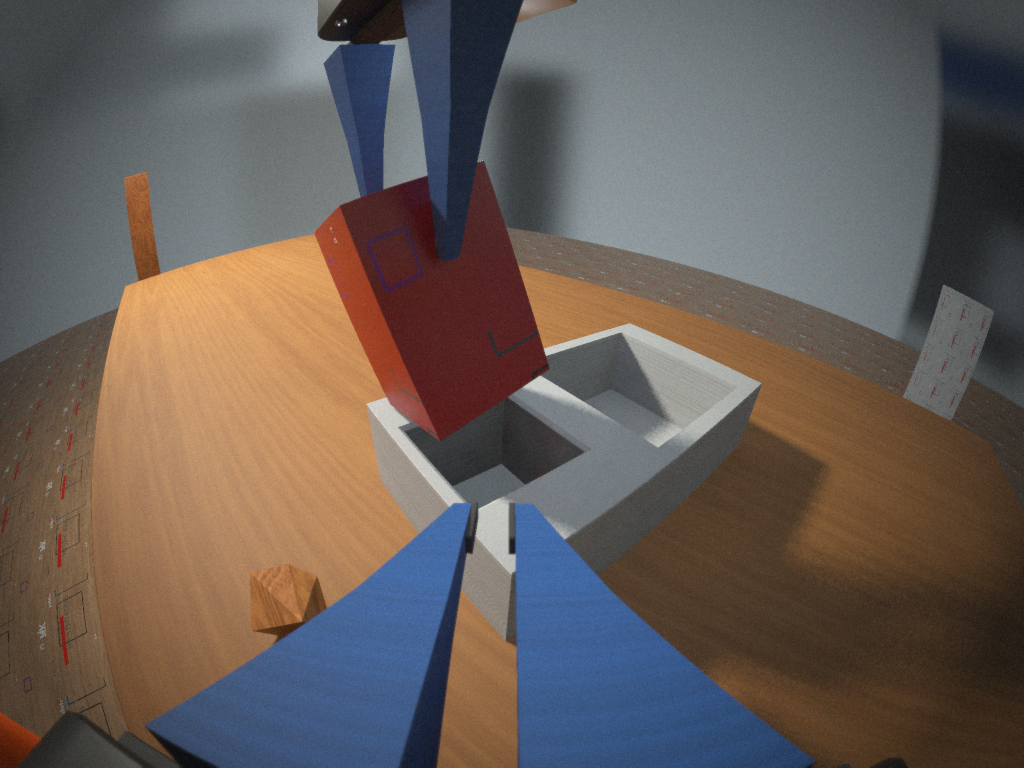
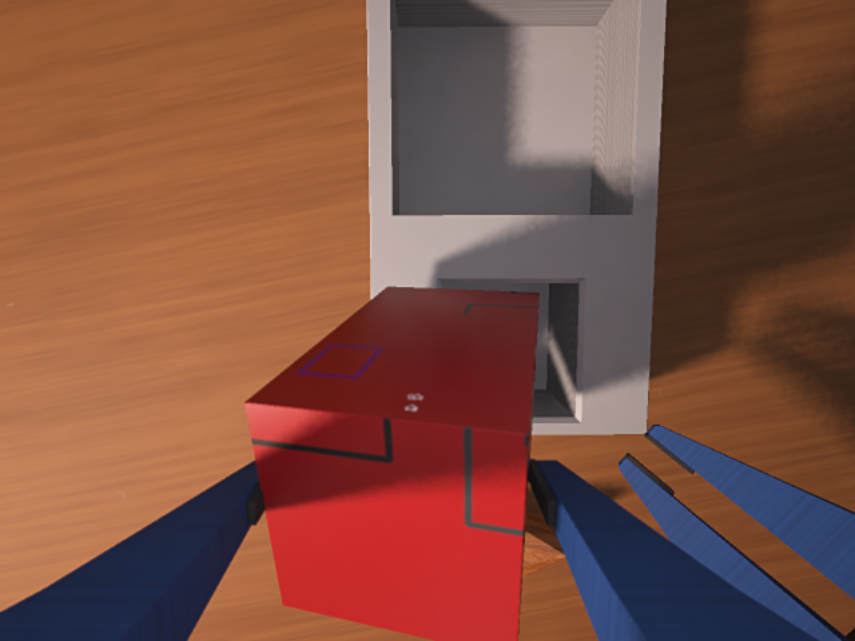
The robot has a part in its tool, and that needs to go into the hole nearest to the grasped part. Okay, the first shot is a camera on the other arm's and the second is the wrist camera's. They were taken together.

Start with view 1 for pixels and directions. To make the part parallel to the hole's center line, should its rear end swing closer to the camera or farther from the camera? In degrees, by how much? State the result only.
4° closer
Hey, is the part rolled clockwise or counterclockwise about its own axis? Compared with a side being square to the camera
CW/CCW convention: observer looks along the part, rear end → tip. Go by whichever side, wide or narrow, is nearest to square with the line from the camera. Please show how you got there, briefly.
Across its tip, its midline runs from [411, 420] to [511, 359]
Square to the camera, that would run from [406, 411] to [521, 364]
So it's rolled about 22° counterclockwise
Final answer: Counterclockwise
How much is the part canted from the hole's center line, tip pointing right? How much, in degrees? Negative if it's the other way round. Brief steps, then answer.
Tip at [464, 388]
50 mm back along its center line: [422, 284]
If it were straight, that would be at [463, 279]
The difference has a component of 41.7 px left
At about 2.47 px/mm, that's 41.7 / 2.47 = 16.9 mm
Its rear end leans asin(16.9 / 50) = 20° that way, so its tip points right
Final answer: 20
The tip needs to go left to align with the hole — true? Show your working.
Tip at [464, 388], hole at [492, 439]
Gap along the axis ≈ 15.0 mm
Pushed straight in, it lands at [464, 415]
Its miss has a component of 27.8 px left
Scale that way ≈ 2.22 px/mm
Offset = 27.8 / 2.22 = 12.5 mm
Final answer: No
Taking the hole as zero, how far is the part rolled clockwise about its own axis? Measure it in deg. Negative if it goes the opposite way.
0
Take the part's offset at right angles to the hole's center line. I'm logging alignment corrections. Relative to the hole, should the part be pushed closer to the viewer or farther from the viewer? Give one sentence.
It should be pushed closer to the viewer.
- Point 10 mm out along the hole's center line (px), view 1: [492, 420]
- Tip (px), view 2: [460, 359]
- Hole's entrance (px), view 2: [510, 351]
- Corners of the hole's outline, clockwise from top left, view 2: [441, 283], [581, 282], [576, 418], [441, 418]
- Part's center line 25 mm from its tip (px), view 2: [447, 389]
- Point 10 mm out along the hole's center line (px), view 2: [514, 356]
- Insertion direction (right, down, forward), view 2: [0.00, -0.10, 1.00]
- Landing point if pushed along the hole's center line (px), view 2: [458, 352]
